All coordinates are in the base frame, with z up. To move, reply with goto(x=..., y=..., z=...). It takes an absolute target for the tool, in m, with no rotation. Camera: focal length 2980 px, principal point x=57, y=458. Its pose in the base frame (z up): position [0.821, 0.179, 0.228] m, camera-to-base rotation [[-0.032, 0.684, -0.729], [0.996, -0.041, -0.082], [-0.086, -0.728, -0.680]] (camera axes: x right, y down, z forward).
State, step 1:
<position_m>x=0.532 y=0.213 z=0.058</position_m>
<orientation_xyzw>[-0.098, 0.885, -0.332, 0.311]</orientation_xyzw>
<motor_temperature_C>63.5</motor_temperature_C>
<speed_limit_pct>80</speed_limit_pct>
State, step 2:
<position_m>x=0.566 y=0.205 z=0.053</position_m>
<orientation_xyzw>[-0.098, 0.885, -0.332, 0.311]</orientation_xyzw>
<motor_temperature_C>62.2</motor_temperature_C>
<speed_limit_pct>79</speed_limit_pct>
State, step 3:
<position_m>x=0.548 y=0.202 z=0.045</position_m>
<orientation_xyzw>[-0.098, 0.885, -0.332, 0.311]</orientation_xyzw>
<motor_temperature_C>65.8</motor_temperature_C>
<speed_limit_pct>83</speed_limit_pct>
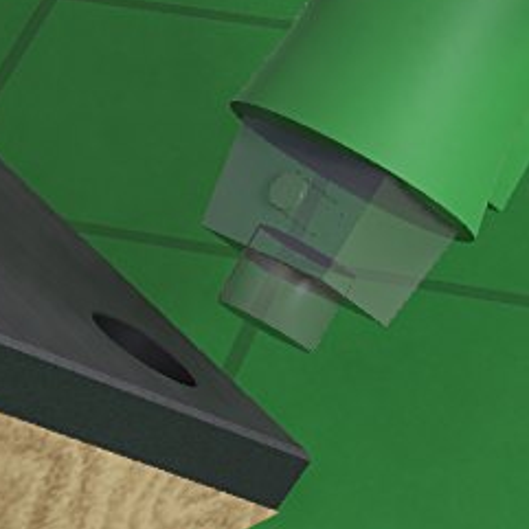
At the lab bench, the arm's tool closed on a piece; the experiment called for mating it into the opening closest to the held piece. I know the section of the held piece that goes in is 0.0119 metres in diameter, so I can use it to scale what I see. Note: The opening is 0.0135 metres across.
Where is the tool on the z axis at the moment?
0.045
